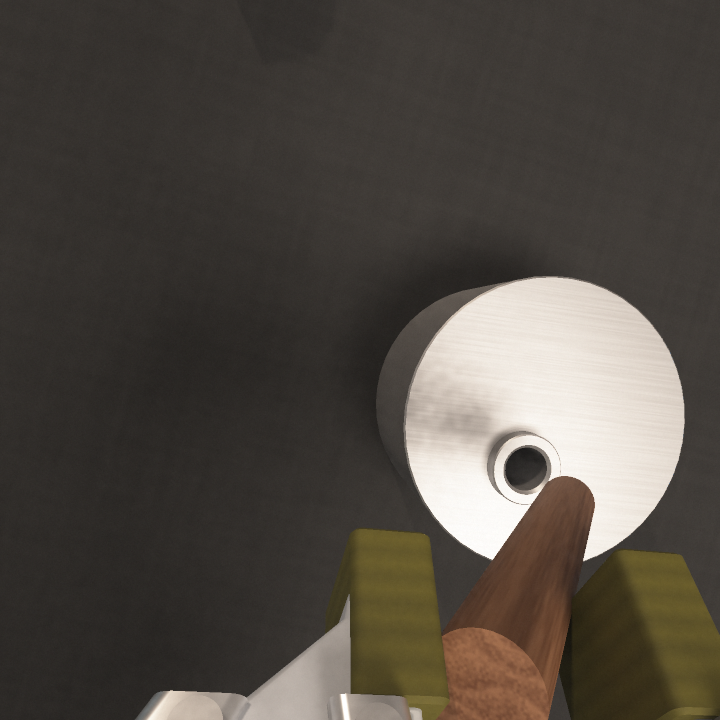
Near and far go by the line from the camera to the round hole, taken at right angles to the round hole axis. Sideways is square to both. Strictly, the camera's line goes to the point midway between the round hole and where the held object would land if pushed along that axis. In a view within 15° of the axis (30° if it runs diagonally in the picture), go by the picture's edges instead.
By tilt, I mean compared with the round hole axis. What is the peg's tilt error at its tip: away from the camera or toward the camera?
The tip is off by 30° away from the camera.
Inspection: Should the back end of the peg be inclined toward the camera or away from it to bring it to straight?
The back end should be inclined 30° away from the camera.
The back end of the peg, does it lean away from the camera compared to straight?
No
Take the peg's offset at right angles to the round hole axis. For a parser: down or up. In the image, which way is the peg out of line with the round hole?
down
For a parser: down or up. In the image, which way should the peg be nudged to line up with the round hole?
up
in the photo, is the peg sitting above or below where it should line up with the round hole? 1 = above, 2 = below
2
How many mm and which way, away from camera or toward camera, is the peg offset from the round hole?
2.8 mm toward the camera.
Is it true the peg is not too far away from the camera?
Yes
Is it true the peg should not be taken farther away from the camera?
No
